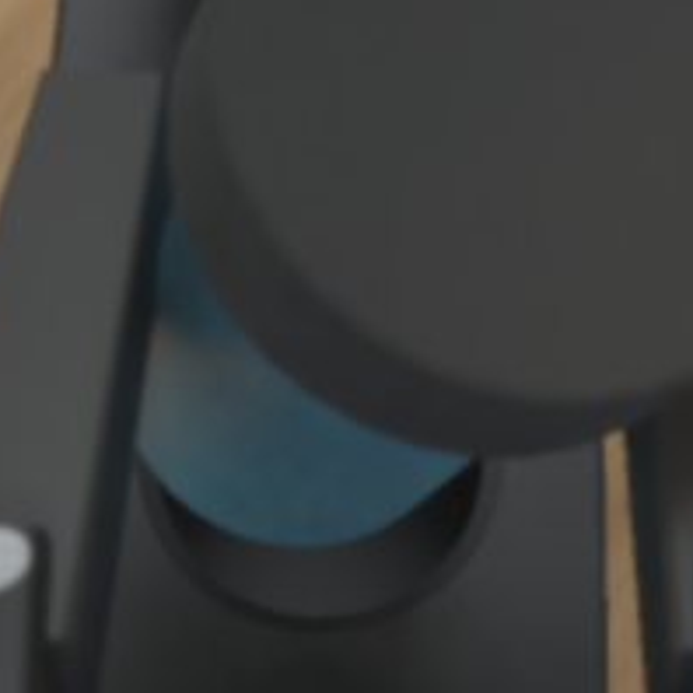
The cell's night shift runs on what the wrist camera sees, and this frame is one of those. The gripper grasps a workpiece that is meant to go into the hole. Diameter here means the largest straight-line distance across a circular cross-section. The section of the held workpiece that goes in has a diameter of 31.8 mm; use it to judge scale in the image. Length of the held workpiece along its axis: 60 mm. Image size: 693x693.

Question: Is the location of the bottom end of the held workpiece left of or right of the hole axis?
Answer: left
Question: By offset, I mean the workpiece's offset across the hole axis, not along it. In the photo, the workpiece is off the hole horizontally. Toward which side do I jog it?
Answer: The right side
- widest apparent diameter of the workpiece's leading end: 364 px
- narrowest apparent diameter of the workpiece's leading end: 338 px
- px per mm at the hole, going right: 10.2
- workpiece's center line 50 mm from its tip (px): (488, 138)
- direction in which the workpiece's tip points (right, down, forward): [-0.35, 0.42, 0.84]
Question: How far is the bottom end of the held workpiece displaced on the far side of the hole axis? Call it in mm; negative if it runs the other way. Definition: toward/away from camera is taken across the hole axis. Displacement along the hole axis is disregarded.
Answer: -0.3
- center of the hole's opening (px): (323, 447)
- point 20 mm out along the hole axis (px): (331, 384)
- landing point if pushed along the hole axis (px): (289, 446)
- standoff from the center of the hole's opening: 25.5 mm
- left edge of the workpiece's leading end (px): (116, 332)
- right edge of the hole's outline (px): (485, 462)
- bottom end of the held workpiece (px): (296, 364)
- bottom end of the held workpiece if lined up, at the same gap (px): (334, 365)
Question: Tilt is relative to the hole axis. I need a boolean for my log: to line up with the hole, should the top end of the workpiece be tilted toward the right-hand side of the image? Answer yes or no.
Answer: no
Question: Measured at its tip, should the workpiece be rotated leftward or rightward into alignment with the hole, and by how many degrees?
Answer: Rightward, 13.2°
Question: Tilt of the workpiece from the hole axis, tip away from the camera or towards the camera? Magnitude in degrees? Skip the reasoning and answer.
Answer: towards, 1.1°
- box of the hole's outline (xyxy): [157, 293, 484, 611]
